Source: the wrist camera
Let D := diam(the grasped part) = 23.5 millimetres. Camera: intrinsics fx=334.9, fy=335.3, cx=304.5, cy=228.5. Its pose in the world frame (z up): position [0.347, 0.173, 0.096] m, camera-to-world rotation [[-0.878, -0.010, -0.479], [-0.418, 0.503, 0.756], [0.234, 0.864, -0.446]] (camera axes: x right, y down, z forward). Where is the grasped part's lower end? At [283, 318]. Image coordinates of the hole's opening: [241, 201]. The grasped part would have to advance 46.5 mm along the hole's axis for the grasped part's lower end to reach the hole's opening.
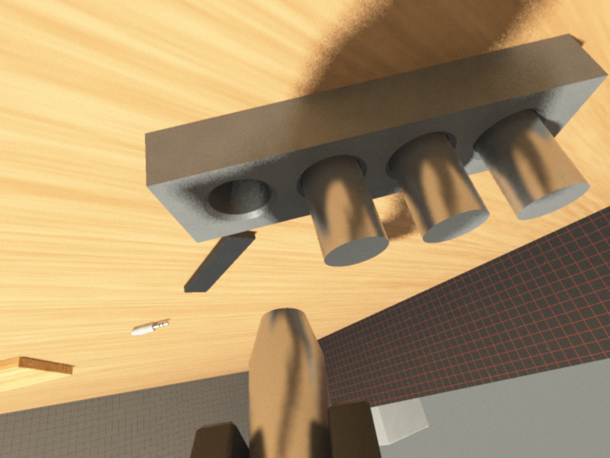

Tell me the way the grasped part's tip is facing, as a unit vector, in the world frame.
[-0.21, 0.16, -0.97]
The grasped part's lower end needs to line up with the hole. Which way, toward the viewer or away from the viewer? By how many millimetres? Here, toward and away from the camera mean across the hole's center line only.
toward, 4.9 mm
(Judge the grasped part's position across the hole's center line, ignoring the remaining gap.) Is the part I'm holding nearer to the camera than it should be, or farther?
It's farther than it should be.
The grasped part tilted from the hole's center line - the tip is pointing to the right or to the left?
right
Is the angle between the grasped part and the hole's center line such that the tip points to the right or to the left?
right
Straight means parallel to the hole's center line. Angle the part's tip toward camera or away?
toward
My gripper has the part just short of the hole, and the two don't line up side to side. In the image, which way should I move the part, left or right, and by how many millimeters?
Left, 6.8 mm
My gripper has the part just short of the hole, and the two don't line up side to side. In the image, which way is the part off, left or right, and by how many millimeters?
Right, 6.8 mm
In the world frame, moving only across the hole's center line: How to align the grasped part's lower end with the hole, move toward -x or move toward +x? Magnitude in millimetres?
+x, 8.2 mm
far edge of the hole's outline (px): [245, 217]
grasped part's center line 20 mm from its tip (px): [288, 379]
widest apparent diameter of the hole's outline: 64 px
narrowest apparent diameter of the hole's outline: 35 px
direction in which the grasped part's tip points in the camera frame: [-0.11, -0.75, 0.65]
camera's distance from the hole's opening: 13.3 cm
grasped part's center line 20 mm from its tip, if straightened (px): [296, 381]
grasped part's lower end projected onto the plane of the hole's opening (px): [259, 205]
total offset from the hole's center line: 8.4 mm
